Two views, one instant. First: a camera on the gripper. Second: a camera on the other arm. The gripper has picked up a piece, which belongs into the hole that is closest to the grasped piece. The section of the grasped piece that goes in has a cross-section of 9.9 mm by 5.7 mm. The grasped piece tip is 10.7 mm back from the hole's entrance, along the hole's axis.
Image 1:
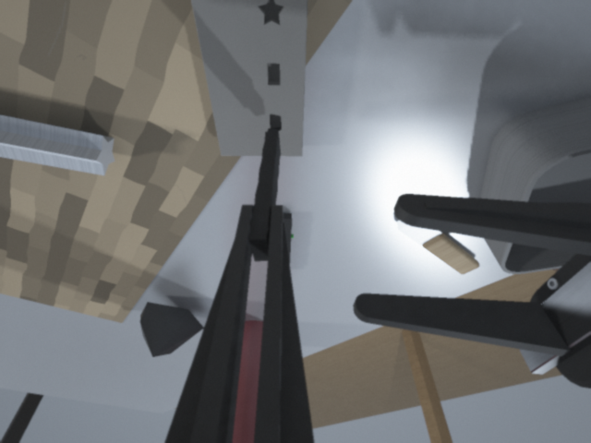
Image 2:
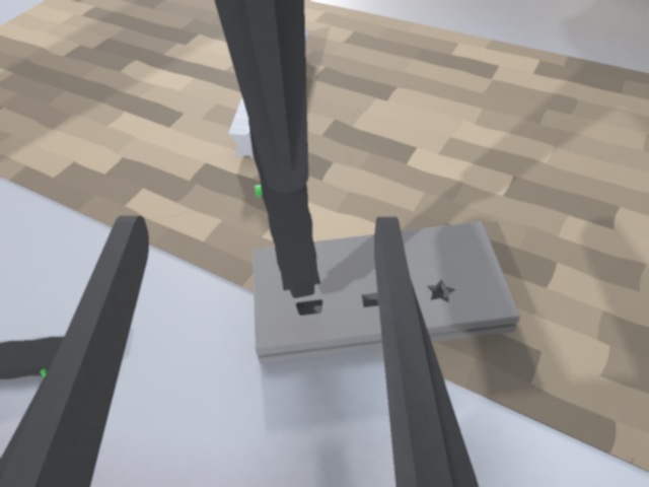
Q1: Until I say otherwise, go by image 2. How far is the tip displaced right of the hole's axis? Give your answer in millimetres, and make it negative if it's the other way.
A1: -1.7
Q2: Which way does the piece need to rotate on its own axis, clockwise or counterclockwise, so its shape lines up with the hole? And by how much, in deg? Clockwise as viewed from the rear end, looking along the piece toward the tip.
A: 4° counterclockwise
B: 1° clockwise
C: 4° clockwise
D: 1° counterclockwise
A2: C
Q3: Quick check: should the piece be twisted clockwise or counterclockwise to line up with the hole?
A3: clockwise
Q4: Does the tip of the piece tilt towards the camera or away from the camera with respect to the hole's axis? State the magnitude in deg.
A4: 1° towards
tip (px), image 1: (274, 136)
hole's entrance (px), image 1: (275, 123)
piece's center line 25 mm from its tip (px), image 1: (270, 165)
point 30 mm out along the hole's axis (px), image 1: (273, 154)
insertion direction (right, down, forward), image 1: [-0.01, -0.71, 0.70]
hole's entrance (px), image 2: (309, 307)
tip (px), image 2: (302, 291)
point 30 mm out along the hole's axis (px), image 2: (302, 258)
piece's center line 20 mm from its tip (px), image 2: (296, 256)
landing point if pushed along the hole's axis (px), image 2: (305, 307)
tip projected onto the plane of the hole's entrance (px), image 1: (274, 126)
